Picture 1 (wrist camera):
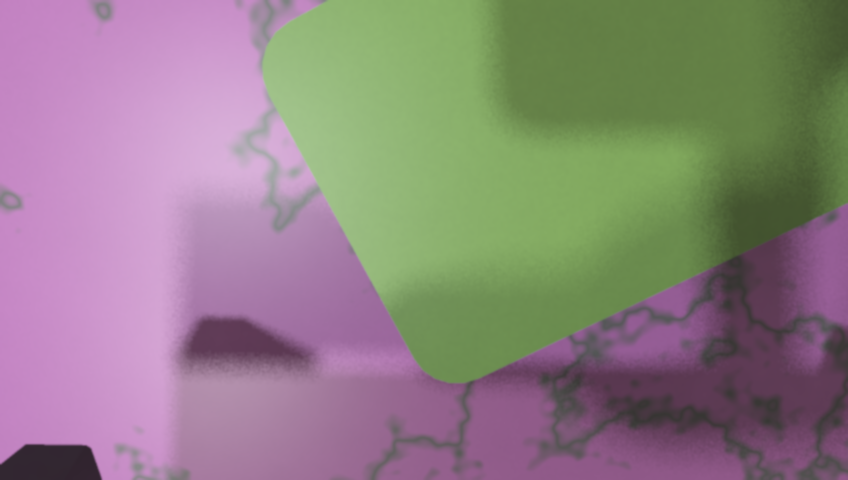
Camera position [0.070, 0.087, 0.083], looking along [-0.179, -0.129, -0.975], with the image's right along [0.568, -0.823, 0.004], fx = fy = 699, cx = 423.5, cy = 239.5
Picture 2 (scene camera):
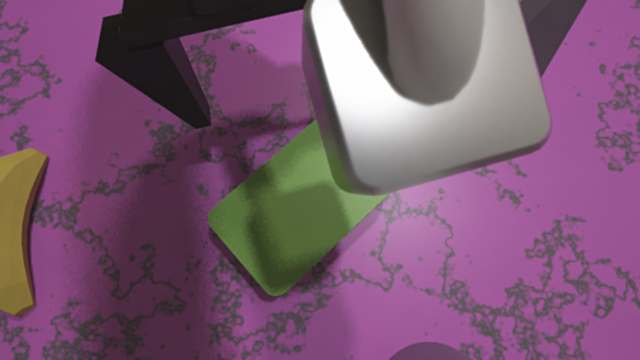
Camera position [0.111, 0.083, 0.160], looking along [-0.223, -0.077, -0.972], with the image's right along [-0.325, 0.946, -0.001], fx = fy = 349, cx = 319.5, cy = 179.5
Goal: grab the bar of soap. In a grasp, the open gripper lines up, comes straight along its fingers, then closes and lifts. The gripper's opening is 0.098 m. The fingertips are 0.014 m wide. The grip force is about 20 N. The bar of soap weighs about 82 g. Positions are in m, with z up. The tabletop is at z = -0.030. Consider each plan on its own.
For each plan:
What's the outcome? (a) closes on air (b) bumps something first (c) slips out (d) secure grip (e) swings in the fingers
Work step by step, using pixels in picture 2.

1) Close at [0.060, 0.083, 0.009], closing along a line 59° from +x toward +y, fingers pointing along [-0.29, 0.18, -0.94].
Open fingertips: [288, 80] and [431, 239]
Their height above the table: 0.039 m
Way in: clear.
Between the pads: nothing. They close 0.014 m short of it.
Answer: a

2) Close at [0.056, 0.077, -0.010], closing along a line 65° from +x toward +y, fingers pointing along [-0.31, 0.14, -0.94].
Open fingertips: [277, 95] and [418, 221]
Their height above the table: 0.020 m
Way in: clear.
The fingers overlap it by 0.007 m from their tips.
Width at the pads: 0.052 m
Once gripped, the pads press on it head-on.
Weight: about 82 g
Center of mass: [303, 204]
The pads can hold that.
Answer: d

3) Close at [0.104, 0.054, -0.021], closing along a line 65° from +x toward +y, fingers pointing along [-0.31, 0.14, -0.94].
Open fingertips: [207, 169] and [340, 301]
Their height above the table: 0.009 m
Way in: clear.
The fingers overlap it by 0.018 m from their tips.
Width at the pads: 0.053 m
Once gripped, the pads press on it head-on.
Weight: about 82 g
Center of mass: [303, 204]
The pads can hold that.
Answer: d

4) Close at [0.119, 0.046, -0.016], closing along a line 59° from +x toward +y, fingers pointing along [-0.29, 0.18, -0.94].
Open fingertips: [187, 181] and [307, 338]
Their height above the table: 0.014 m
Way in: clear.
The fingers overlap it by 0.010 m from their tips.
Width at the pads: 0.052 m
Once gripped, the pads press on it head-on.
Weight: about 82 g
Center of mass: [303, 204]
The pads can hold that.
Answer: d

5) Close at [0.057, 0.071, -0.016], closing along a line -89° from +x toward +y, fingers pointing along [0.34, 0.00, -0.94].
Open fingertips: [244, 130] and [421, 186]
Their height above the table: 0.014 m
Way in: clear.
The fingers overlap it by 0.013 m from their tips.
Width at the pads: 0.057 m
Once gripped, the pads press on it about 20° from head-on.
Weight: about 82 g
Center of mass: [303, 204]
The pads can hold that.
Answer: d

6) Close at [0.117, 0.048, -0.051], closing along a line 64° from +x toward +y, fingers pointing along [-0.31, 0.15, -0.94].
Open fingertips: [206, 197] and [320, 317]
Their height above the table: -0.021 m
Way in: a finger hits the table at [301, 343].
Answer: b

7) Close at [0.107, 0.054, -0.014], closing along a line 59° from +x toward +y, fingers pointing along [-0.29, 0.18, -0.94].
Open fingertips: [208, 164] and [330, 319]
Their height above the table: 0.016 m
Way in: clear.
The fingers overlap it by 0.011 m from their tips.
Width at the pads: 0.052 m
Once gripped, the pads press on it head-on.
Weight: about 82 g
Center of mass: [303, 204]
The pads can hold that.
Answer: d

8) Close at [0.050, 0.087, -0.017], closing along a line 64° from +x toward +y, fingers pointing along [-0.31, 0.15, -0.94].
Open fingertips: [300, 96] and [436, 220]
Their height above the table: 0.013 m
Way in: clear.
The fingers overlap it by 0.015 m from their tips.
Width at the pads: 0.052 m
Once gripped, the pads press on it head-on.
Weight: about 82 g
Center of mass: [303, 204]
The pads can hold that.
Answer: d
